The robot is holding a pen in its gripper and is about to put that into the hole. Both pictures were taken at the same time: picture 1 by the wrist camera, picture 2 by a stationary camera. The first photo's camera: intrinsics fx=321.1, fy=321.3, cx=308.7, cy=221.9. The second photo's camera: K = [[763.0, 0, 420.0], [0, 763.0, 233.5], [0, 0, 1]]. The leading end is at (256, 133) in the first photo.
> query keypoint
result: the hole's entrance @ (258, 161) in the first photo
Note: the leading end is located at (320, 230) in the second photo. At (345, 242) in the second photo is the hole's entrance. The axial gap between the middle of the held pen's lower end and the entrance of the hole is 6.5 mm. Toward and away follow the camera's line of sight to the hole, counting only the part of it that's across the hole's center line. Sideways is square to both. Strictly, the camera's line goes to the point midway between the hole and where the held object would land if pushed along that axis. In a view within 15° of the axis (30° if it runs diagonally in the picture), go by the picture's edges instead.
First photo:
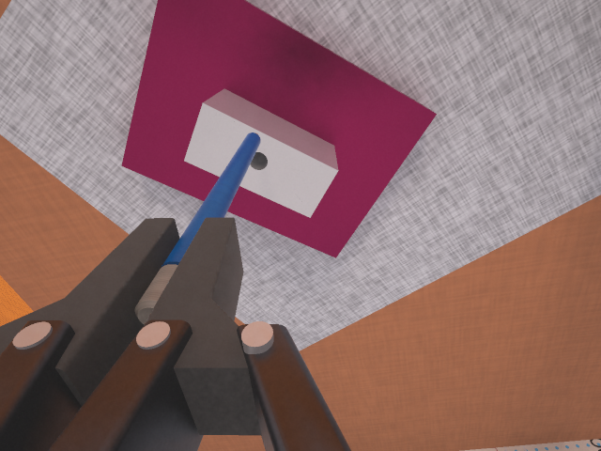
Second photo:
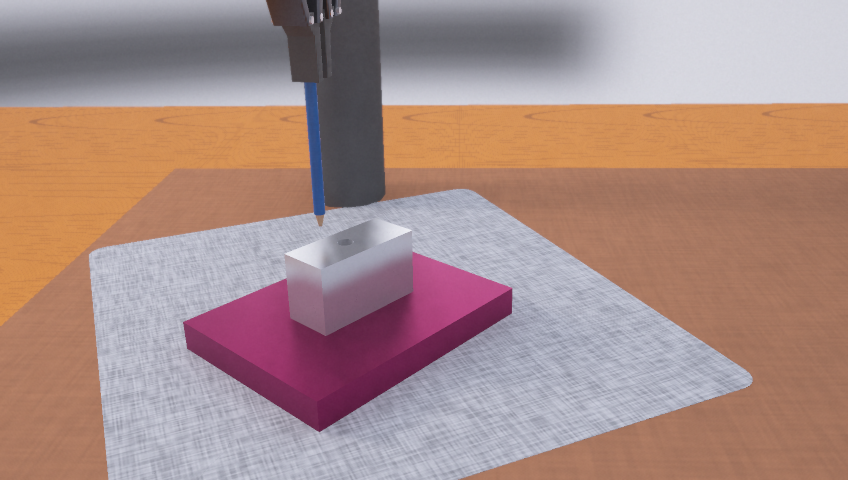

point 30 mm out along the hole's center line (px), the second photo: (342, 201)
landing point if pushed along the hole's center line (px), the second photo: (321, 238)
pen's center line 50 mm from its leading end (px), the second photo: (315, 160)
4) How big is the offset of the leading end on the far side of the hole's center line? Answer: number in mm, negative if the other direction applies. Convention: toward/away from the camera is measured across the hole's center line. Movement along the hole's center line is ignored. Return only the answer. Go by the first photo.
-16.7
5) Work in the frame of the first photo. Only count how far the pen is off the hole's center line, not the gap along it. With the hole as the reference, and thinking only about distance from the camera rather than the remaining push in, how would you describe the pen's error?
Closer to the camera than the target
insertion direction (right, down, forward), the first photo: [0.02, -0.52, 0.86]
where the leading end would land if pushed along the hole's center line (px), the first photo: (258, 130)
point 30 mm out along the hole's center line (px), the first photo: (249, 181)
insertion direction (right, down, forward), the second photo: [0.02, 0.92, 0.39]
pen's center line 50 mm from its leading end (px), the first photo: (237, 167)
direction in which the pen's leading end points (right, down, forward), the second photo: [0.02, 0.92, 0.39]
